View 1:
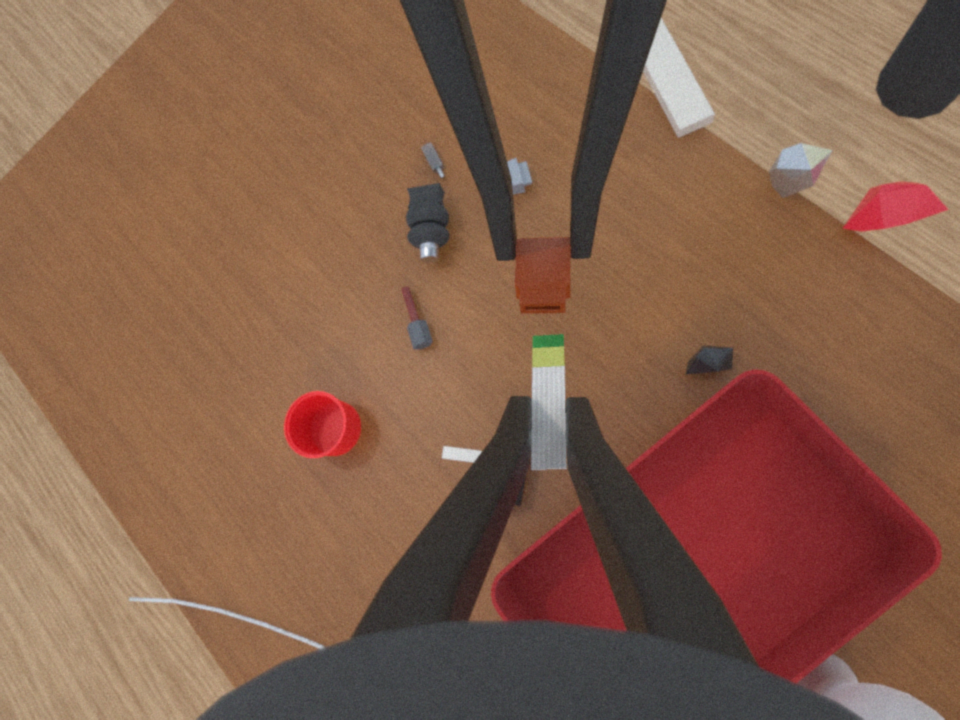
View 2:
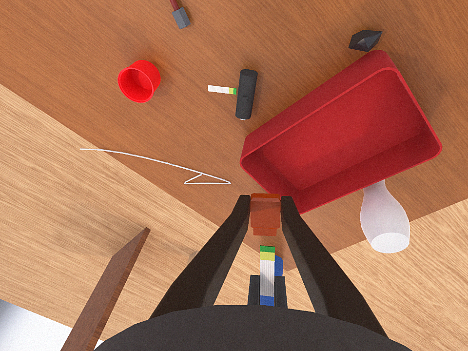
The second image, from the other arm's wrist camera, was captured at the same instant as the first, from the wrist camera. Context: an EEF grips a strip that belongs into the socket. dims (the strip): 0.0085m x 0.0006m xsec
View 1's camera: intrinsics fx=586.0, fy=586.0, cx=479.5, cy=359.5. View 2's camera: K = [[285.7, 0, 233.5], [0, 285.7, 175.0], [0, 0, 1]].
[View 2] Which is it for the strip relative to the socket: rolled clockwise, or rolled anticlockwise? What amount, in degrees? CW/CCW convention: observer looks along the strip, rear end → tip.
5° anticlockwise
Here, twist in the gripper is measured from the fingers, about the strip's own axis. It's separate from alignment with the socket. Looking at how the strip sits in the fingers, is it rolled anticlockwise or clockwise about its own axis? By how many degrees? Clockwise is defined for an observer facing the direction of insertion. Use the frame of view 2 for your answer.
6° anticlockwise
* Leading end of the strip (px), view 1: [548, 335]
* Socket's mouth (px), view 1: [542, 308]
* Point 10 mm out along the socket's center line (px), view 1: [542, 338]
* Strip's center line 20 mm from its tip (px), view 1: [548, 401]
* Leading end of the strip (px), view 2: [267, 246]
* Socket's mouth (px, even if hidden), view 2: [264, 233]
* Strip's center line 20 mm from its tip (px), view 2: [267, 273]
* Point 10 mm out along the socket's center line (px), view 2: [264, 247]
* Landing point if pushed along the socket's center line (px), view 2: [267, 233]
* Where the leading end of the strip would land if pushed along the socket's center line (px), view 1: [548, 308]
